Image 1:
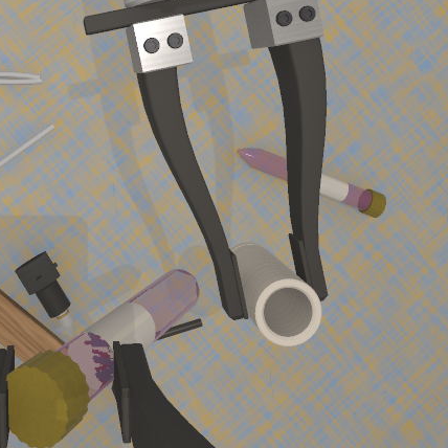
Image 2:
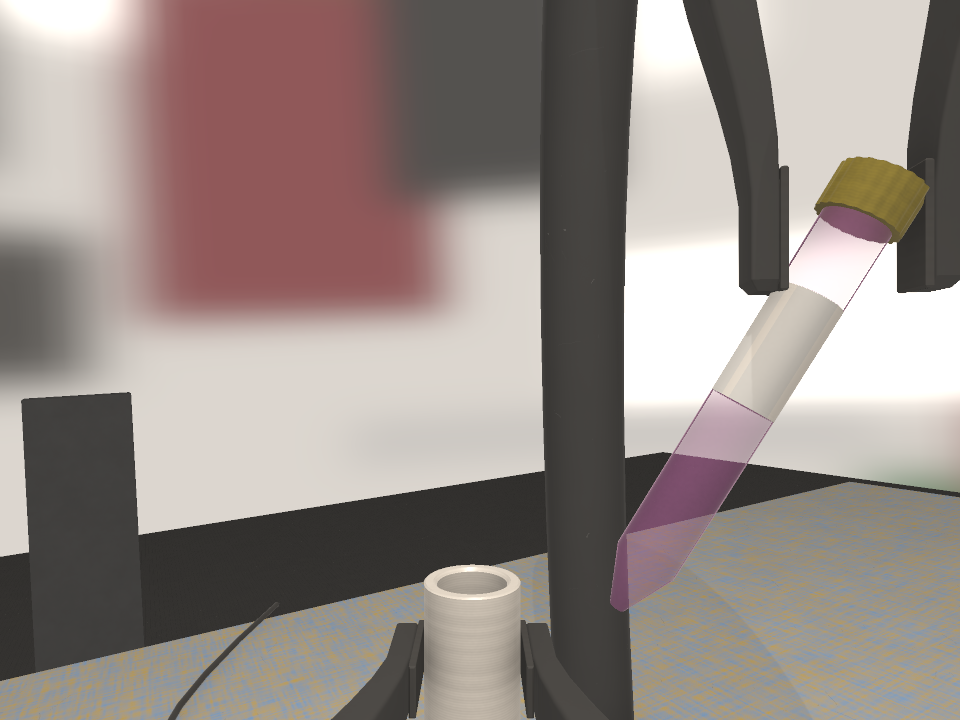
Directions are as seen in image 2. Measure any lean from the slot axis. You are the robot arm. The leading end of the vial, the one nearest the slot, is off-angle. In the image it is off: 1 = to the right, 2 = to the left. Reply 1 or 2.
2
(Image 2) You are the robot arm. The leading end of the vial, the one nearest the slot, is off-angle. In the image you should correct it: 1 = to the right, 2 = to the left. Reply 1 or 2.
1
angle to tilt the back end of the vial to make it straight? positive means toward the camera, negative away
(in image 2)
-5°
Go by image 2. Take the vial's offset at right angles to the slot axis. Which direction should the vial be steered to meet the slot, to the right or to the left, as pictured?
It should be steered to the left.
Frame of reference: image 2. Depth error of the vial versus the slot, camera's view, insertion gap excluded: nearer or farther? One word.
nearer
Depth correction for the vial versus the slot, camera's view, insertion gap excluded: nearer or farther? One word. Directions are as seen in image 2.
farther
